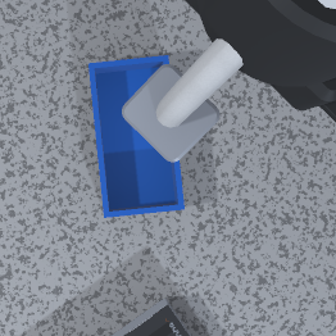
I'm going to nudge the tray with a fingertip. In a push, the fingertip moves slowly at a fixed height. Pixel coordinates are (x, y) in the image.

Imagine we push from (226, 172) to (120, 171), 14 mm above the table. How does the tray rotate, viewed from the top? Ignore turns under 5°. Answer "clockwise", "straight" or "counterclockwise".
clockwise
